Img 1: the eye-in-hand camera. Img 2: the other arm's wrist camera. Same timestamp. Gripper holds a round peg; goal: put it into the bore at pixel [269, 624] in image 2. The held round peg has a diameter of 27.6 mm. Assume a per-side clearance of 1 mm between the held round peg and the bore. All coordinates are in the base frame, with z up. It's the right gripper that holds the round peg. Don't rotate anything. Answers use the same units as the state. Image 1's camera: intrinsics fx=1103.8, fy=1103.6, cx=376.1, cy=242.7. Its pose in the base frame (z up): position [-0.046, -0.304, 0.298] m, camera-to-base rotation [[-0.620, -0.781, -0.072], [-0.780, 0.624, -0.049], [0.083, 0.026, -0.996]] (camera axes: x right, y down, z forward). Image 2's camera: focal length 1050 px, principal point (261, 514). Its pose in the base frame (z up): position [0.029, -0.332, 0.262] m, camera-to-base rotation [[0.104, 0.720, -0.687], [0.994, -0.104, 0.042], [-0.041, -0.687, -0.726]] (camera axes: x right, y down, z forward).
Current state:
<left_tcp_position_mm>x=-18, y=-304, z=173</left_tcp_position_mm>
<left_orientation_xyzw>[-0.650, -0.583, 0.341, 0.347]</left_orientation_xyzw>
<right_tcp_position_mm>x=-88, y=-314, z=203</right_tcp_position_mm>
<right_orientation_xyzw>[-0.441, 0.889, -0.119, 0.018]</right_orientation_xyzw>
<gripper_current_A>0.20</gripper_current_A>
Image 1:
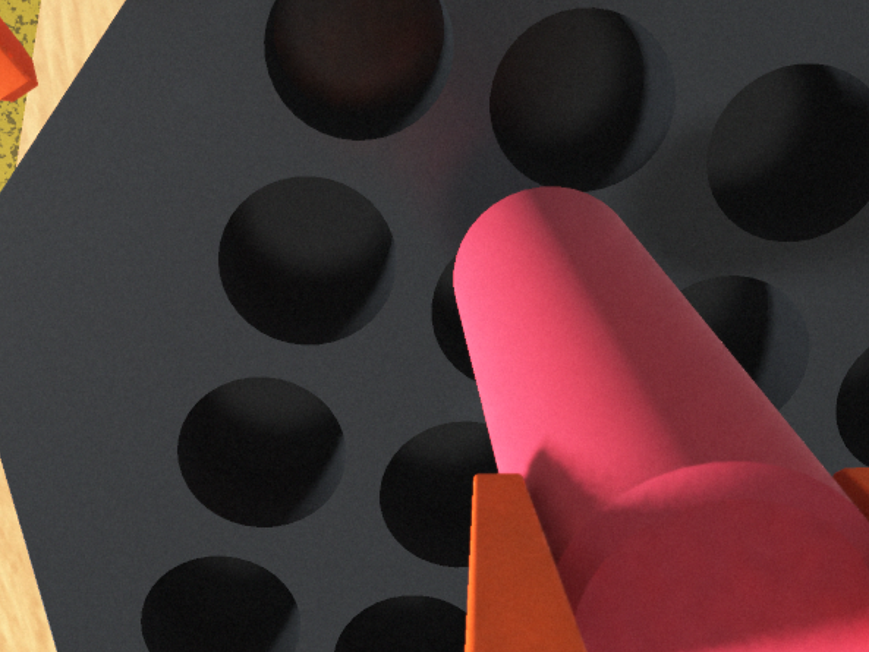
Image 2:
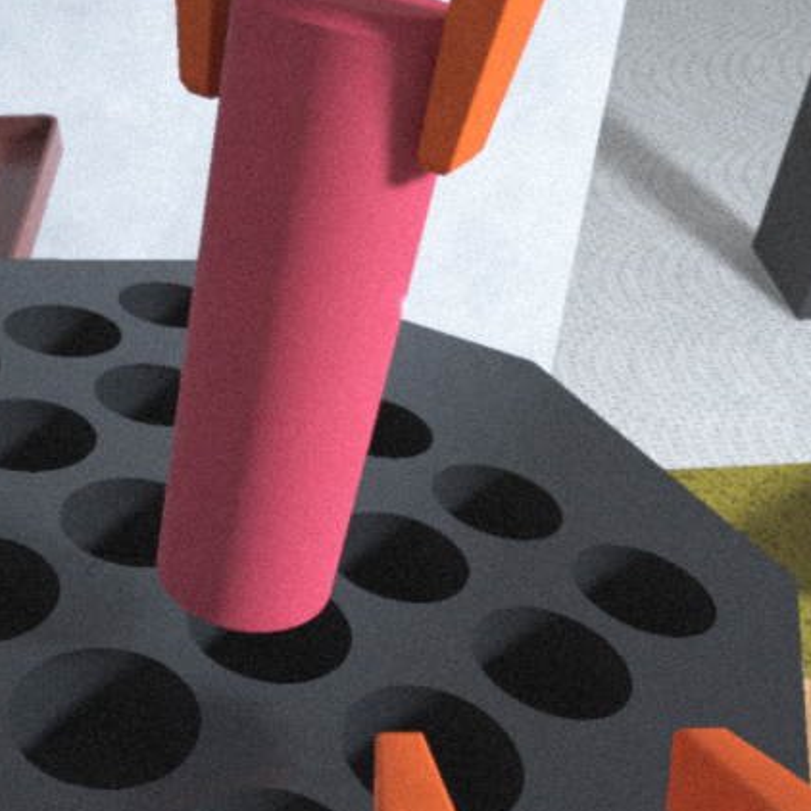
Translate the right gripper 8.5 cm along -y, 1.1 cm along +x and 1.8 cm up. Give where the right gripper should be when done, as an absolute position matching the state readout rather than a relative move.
x=-77, y=-399, z=221
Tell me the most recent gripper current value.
0.20 A
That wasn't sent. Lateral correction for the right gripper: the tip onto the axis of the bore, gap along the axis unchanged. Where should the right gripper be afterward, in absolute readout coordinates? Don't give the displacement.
x=-97, y=-306, z=199
